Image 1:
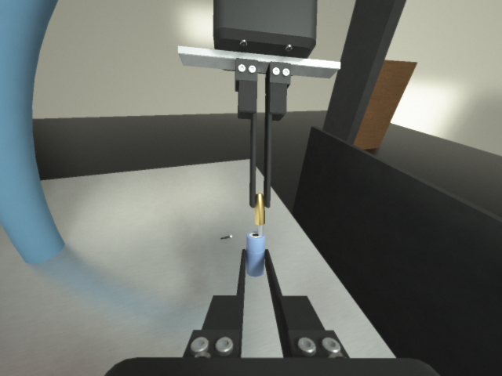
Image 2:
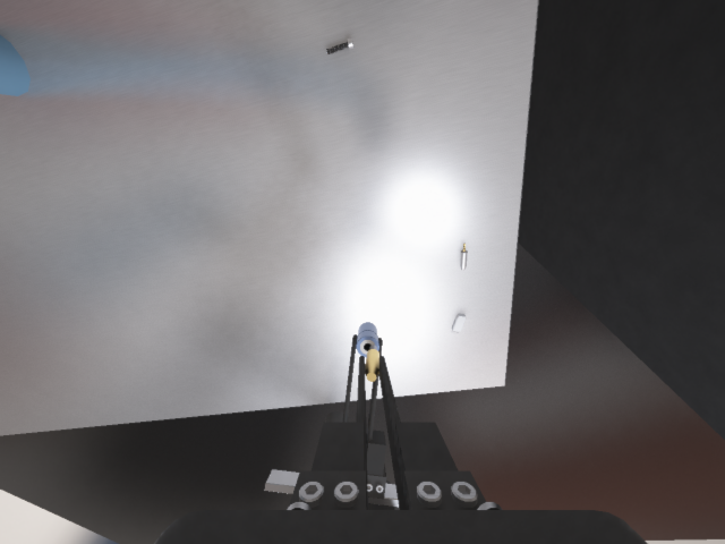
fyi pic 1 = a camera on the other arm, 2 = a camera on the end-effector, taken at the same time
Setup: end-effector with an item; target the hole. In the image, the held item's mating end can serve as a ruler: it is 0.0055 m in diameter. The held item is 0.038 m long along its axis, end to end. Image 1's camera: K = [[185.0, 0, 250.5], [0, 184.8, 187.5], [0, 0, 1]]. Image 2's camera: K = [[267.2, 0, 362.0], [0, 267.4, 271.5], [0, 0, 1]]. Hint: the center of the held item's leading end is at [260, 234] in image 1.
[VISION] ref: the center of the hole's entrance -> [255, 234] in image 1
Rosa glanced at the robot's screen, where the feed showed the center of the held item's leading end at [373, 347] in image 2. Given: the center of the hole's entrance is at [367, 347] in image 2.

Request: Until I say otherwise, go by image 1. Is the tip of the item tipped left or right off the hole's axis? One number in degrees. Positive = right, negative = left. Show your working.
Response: Tip at [260, 234]
30 mm back along its center line: [259, 202]
If it were straight, that would be at [261, 201]
The difference has a component of 1.5 px left
At about 1.15 px/mm, that's 1.5 / 1.15 = 1.3 mm
Its rear end leans asin(1.3 / 30) = 2° that way, so its tip points right
So: 2

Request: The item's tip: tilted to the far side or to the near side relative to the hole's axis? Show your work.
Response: If it were straight, the item would be seen about 67° from end-on
It's seen about 63° from end-on
Its rear end leans 67 - 63 = 4° to the near side, so its tip points to the far side
So: far side

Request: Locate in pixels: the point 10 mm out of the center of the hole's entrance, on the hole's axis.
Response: [255, 224]

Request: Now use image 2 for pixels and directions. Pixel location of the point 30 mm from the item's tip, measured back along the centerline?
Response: [372, 370]

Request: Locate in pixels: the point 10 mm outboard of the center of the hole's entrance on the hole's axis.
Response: [367, 352]

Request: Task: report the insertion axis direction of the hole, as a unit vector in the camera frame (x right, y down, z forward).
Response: [0.02, -0.11, 0.99]

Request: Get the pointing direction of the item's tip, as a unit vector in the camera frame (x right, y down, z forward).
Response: [0.08, -0.18, 0.98]

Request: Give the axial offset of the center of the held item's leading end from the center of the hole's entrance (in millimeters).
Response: 0.5 mm

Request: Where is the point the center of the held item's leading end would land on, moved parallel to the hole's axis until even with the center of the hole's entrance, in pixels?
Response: [373, 347]

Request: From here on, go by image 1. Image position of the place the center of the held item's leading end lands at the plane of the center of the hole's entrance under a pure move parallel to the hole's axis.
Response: [260, 234]

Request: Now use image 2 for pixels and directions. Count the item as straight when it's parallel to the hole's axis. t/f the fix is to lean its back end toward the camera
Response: true

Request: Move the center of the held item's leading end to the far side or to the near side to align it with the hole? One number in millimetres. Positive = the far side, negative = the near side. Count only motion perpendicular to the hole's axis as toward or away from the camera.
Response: -0.4
